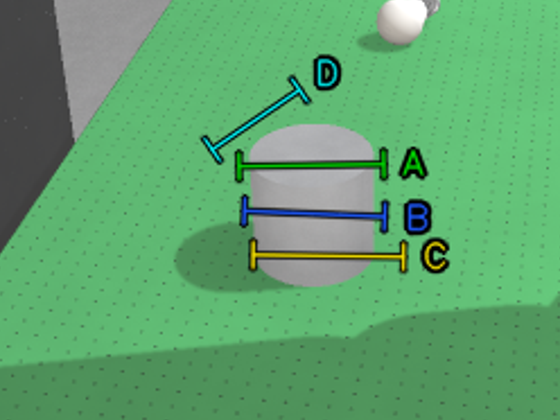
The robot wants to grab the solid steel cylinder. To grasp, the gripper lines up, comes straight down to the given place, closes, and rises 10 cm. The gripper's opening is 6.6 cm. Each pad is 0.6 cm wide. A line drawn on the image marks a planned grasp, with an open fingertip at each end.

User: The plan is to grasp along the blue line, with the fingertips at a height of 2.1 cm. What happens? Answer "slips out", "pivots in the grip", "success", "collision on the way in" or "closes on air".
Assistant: success
